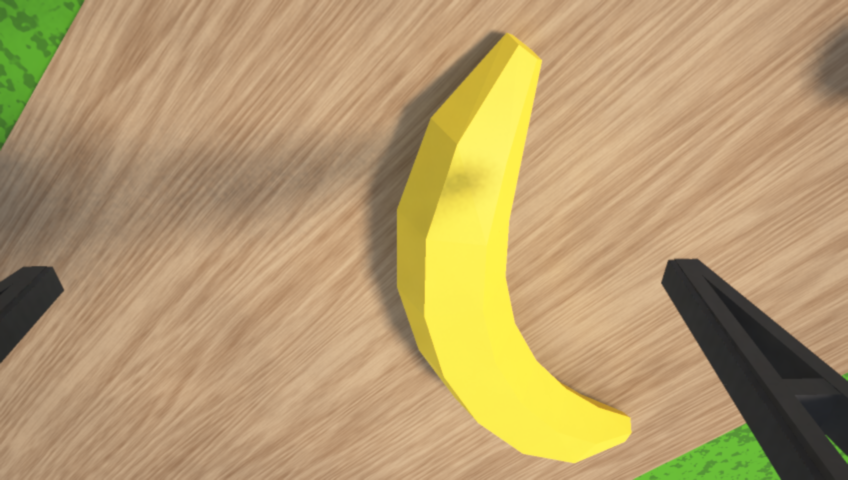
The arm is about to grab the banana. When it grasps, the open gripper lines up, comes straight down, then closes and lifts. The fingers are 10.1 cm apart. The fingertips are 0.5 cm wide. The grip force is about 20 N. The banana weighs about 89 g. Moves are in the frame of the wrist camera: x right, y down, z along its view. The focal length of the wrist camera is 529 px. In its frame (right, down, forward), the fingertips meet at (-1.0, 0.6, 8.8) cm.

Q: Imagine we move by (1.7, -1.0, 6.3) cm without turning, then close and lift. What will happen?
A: It's held firmly, and lifts cleanly.
